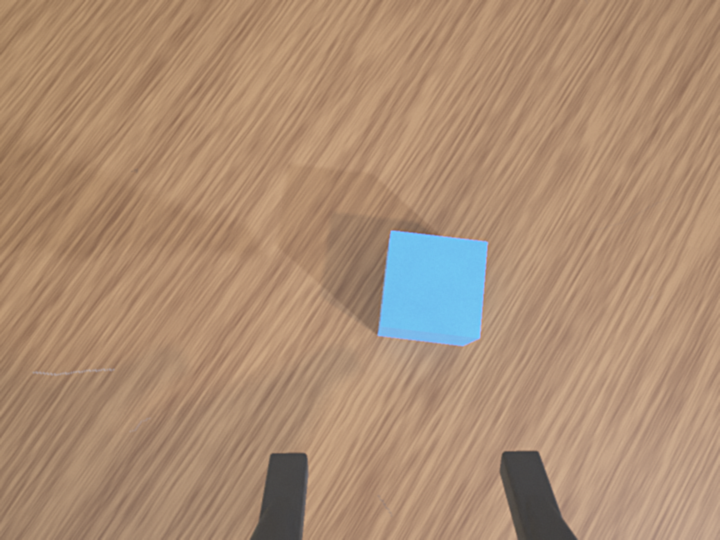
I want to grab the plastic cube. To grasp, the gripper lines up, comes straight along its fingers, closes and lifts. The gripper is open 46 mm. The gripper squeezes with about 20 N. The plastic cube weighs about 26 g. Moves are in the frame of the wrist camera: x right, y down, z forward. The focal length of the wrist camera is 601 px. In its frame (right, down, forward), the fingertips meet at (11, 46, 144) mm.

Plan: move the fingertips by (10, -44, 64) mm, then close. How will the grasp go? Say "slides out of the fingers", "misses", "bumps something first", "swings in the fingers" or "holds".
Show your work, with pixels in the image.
Open fingertips: (352, 278) and (485, 276)
Their height above the table: 12 mm
Way in: clear.
The fingers overlap it by 27 mm from their tips.
Width at the pads: 32 mm
Once gripped, the pads press on it head-on.
Weight: about 26 g
Center of mass: (429, 291)
The pads can hold that.
Answer: holds

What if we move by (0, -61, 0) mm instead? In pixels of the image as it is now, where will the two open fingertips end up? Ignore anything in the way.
(308, 209) and (500, 207)

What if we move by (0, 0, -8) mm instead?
(305, 474) and (508, 472)

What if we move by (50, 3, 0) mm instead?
(516, 473) and (707, 471)
